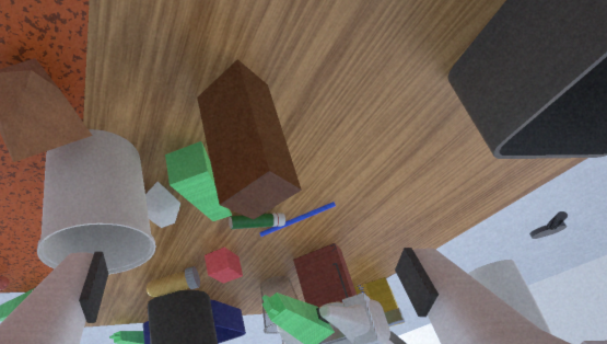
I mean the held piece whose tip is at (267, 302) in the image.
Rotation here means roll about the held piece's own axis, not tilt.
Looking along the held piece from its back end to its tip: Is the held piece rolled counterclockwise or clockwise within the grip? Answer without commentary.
Clockwise

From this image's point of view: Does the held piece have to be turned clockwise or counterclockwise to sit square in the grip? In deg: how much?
Clockwise, 18°

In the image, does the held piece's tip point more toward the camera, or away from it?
Toward

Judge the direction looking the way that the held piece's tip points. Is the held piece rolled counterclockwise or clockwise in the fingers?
Clockwise
